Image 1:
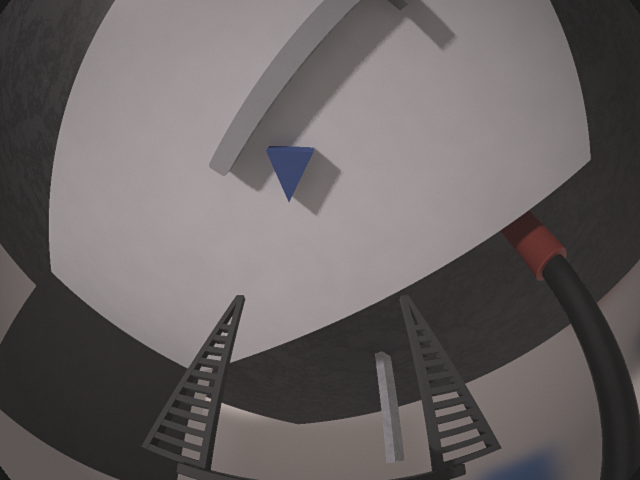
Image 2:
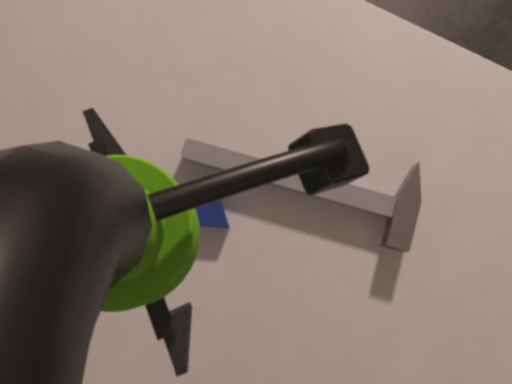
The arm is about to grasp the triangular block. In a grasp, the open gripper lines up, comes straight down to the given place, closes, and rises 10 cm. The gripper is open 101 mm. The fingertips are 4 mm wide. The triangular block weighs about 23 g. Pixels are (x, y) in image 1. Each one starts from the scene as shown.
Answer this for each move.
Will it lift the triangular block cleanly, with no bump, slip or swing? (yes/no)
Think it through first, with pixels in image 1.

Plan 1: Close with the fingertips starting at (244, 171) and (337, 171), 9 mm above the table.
Way in: clear.
The fingers overlap it by 9 mm from their tips.
Width at the pads: 29 mm
Once gripped, the pads press on it about 20° from head-on.
Weight: about 23 g
Center of mass: (290, 166), 5 mm horizontally from the middle of where it's gripped
The pads can hold that.
Answer: yes

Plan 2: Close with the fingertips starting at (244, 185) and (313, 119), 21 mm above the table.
Way in: clear.
Between the pads: nothing. They close 3 mm short of it.
Answer: no

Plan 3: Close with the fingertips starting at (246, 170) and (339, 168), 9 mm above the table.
Way in: clear.
The fingers overlap it by 9 mm from their tips.
Width at the pads: 31 mm
Once gripped, the pads press on it about 20° from head-on.
Weight: about 23 g
Center of mass: (290, 166), 2 mm horizontally from the middle of where it's gripped
The pads can hold that.
Answer: yes

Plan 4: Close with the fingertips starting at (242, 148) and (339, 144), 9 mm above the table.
Way in: a finger hits the hammer at (236, 153).
Answer: no
